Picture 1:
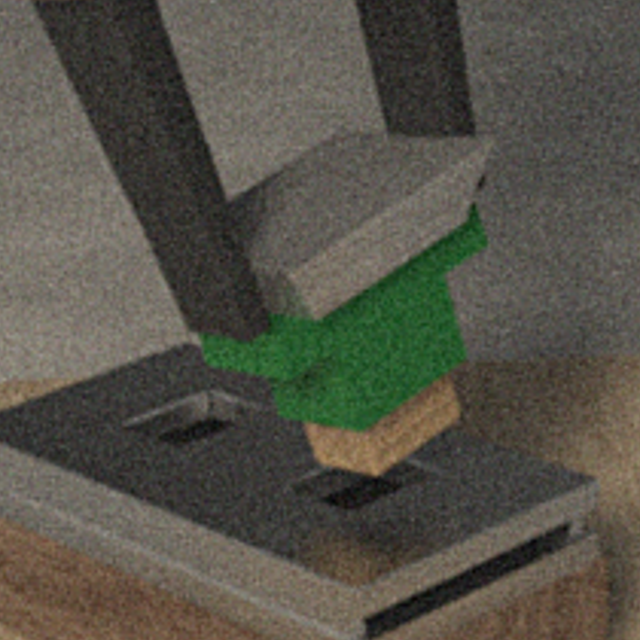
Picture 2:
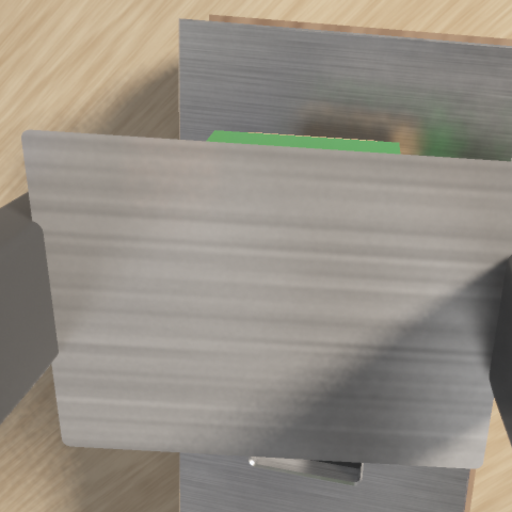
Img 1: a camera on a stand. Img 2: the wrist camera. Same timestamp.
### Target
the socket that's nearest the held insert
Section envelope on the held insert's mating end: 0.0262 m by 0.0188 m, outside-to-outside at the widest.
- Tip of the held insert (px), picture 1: (389, 440)
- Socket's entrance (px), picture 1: (361, 478)
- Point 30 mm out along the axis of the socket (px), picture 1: (357, 345)
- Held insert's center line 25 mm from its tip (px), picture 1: (357, 333)
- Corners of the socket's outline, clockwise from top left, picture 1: (282, 486), (374, 447), (440, 471), (348, 511)
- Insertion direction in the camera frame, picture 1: [0.08, 0.89, 0.45]
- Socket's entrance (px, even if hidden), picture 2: (319, 216)
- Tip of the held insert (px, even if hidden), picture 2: (310, 182)
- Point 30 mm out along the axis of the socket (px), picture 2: (273, 253)
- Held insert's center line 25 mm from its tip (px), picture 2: (298, 229)
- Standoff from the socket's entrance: 11.7 mm
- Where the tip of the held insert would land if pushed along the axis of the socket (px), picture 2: (326, 172)
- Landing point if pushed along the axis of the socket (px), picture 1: (390, 491)

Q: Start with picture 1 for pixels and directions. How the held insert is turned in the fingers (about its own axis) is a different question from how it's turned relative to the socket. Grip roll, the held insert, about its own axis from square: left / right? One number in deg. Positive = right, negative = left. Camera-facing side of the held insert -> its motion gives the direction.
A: 0

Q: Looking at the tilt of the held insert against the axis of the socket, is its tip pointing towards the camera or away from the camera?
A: Away

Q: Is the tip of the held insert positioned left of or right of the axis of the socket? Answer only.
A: Right

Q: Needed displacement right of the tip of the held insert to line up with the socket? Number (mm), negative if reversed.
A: -6.0

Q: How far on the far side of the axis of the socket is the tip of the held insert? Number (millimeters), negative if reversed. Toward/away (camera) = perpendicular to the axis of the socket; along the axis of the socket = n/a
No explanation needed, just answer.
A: -7.5

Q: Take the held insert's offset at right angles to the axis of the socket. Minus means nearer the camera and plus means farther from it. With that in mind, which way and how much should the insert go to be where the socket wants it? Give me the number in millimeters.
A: +7.5 mm

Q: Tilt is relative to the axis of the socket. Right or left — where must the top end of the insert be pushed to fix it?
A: It must be pushed to the right.

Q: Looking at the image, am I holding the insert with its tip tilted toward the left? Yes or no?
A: No

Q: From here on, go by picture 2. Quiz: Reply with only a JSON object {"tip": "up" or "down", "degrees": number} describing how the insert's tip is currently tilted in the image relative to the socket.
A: {"tip": "up", "degrees": 8}
